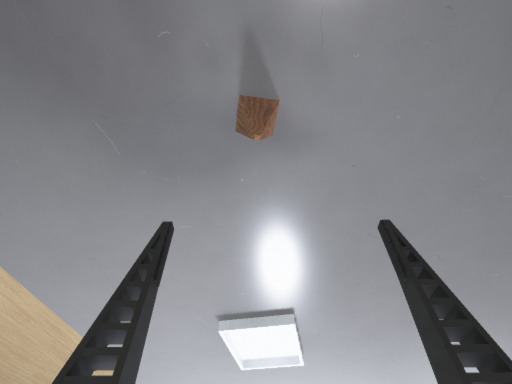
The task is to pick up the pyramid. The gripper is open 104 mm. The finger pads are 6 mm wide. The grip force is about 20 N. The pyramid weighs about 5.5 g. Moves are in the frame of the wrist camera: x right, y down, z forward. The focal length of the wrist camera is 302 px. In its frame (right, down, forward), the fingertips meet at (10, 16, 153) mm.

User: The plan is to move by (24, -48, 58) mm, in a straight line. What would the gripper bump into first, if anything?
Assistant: Nothing
